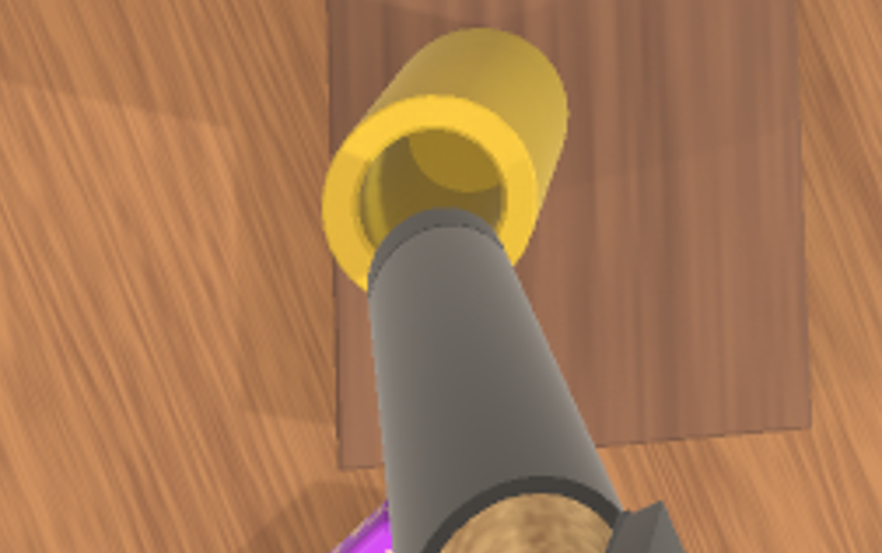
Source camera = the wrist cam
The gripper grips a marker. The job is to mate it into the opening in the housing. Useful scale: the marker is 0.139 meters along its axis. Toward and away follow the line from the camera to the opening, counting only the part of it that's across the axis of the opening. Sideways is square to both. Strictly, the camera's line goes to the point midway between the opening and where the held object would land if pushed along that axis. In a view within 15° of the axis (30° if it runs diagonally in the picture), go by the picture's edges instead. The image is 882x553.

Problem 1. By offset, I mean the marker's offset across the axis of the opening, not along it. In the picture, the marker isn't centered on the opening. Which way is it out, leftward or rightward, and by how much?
Rightward, 5.6 mm
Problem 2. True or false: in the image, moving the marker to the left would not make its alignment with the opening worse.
True
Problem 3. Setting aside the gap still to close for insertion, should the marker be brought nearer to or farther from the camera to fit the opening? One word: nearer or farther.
nearer
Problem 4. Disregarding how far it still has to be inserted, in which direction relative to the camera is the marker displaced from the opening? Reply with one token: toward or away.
away
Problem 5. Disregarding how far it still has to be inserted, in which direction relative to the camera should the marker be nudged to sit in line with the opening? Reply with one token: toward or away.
toward
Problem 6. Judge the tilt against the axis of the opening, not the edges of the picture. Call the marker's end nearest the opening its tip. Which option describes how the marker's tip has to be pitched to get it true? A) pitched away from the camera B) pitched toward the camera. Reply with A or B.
B
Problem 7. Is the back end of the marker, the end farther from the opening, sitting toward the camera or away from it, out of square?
Toward the camera
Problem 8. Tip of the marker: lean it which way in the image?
Right
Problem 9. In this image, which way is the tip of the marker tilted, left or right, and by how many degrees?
Left, 8 degrees
